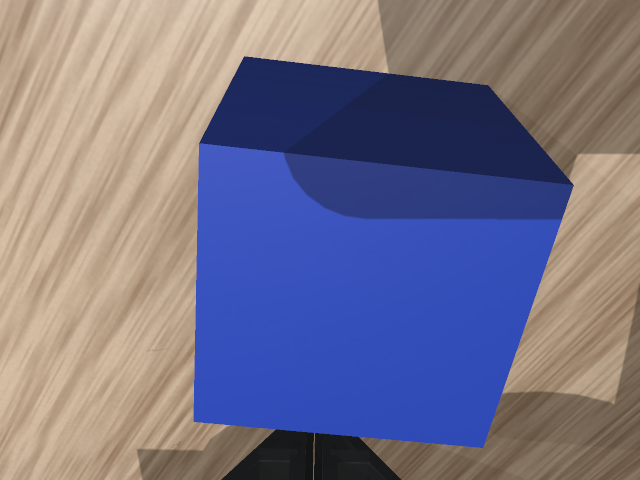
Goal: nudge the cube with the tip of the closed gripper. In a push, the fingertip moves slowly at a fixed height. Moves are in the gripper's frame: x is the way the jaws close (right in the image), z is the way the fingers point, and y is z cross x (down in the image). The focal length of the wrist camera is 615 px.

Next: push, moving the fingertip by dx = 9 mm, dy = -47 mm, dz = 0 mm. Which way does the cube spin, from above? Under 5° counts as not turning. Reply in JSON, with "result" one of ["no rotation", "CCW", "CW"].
{"result": "CCW"}
